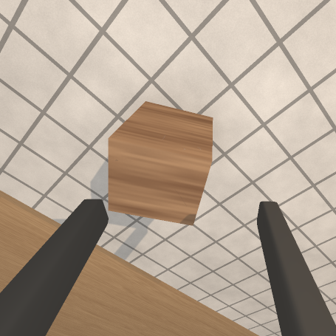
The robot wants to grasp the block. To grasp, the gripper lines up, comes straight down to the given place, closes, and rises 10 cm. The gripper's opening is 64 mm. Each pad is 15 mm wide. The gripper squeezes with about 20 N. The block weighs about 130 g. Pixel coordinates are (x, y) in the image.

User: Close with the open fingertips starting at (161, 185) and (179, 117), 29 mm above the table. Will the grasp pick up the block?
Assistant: Yes.
